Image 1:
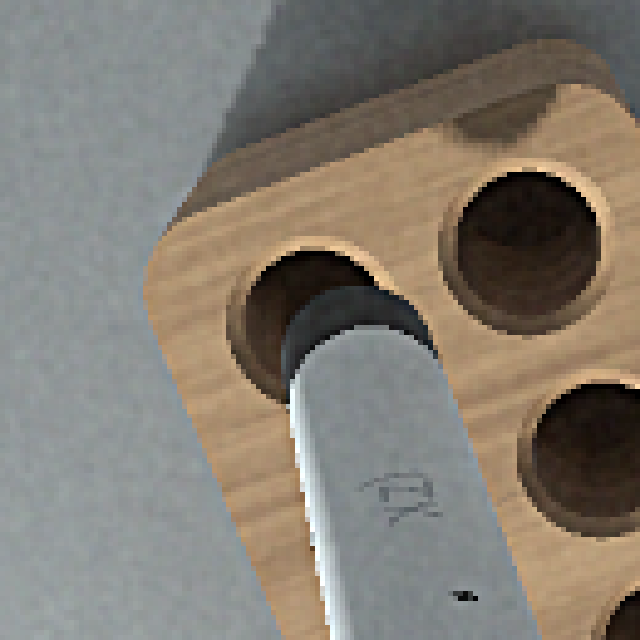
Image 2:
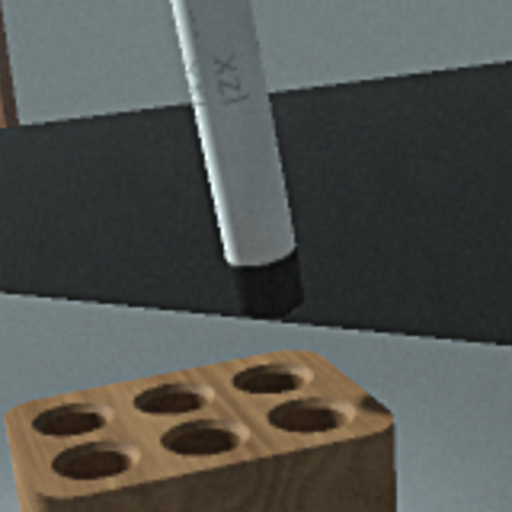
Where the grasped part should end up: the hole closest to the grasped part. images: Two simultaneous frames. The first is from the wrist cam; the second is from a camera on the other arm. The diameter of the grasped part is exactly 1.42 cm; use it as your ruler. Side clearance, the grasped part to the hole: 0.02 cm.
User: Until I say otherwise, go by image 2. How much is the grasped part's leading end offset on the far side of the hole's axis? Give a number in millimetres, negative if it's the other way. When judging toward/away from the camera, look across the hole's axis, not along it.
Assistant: -5.0
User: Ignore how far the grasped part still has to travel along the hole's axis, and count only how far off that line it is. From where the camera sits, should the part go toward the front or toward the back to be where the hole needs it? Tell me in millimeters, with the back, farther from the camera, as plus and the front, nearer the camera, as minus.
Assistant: +5.0 mm
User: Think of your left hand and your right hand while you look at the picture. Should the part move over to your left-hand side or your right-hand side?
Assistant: It should move over to the left-hand side.
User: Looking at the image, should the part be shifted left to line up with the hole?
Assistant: Yes
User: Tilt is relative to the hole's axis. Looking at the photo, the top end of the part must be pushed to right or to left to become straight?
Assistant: right
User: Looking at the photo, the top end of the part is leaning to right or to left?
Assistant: left
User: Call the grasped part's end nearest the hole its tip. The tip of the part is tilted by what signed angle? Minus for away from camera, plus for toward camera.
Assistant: -7°
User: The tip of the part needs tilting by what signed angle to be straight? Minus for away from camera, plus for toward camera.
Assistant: +7°
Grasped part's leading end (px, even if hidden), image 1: [357, 355]
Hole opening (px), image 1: [315, 324]
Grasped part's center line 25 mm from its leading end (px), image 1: [384, 454]
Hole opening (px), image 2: [272, 378]
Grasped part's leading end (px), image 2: [271, 306]
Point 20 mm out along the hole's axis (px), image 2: [265, 291]
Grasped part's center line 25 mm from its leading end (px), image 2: [249, 196]
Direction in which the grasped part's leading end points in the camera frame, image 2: [0.26, 0.84, 0.47]
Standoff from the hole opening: 18.2 mm
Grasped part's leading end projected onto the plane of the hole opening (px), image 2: [277, 386]
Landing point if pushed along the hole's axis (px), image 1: [364, 313]
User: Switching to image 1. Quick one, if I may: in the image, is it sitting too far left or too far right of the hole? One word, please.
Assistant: right
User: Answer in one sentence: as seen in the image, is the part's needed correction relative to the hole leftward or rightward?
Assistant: Its needed correction is leftward.
